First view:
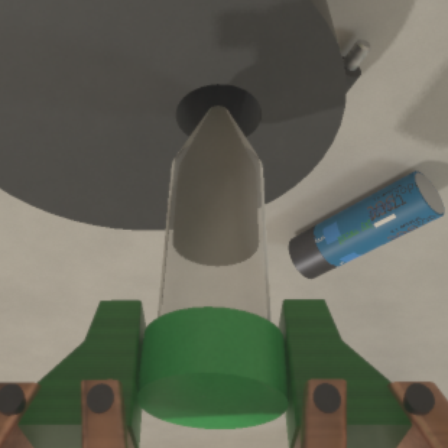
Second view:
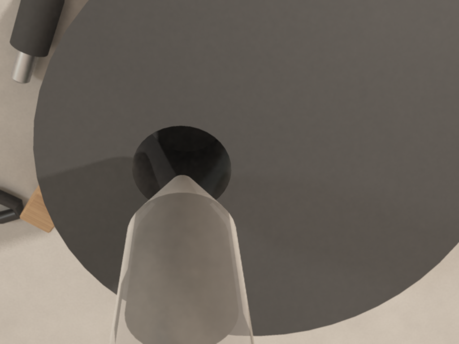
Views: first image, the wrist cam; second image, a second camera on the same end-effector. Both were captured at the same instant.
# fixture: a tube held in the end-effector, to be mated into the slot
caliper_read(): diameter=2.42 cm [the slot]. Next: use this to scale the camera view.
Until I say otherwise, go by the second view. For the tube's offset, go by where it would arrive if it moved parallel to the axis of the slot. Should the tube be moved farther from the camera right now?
No
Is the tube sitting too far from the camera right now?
Yes
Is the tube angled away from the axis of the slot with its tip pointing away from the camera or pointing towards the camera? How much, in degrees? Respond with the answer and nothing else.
Towards, 1°
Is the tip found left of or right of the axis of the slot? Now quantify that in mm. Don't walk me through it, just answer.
0 mm
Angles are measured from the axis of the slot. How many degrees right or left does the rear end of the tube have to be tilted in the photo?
2° left.
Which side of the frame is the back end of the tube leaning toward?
Right
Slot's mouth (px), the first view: (218, 115)
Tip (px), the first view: (218, 113)
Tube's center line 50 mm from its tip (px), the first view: (214, 279)
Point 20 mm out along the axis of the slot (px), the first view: (220, 171)
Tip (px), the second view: (182, 184)
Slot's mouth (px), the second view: (182, 170)
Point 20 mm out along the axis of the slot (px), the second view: (178, 219)
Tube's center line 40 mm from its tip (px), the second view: (182, 310)
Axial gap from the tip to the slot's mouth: 2 mm
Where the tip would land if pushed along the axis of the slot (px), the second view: (182, 181)
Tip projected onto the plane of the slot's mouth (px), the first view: (218, 108)
